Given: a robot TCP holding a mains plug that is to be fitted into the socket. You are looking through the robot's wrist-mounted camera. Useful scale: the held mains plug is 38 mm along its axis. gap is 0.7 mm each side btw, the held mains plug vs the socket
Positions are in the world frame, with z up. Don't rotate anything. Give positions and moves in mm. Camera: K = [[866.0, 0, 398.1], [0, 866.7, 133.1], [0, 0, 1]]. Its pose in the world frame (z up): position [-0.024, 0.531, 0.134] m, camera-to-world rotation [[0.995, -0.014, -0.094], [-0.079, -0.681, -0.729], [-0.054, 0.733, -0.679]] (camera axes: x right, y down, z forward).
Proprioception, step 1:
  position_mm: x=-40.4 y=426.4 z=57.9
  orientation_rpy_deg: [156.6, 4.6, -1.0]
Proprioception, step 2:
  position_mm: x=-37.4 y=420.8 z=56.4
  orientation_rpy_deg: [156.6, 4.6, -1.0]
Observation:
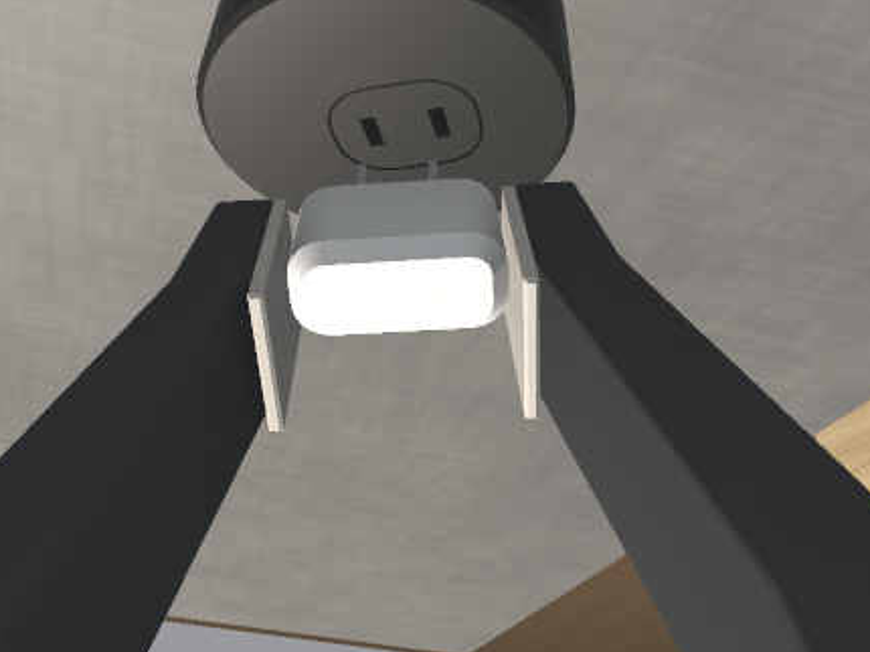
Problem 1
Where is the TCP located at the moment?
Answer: x=-37.4 y=420.8 z=56.4
